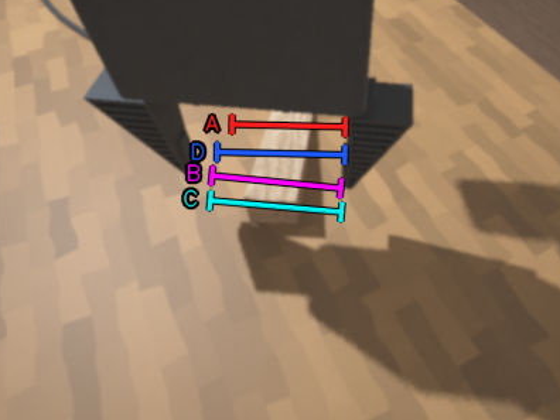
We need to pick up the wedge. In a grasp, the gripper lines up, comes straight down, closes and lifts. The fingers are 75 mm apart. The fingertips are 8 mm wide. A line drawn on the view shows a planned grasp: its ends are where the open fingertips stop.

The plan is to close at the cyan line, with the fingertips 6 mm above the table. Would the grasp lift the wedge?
Yes.
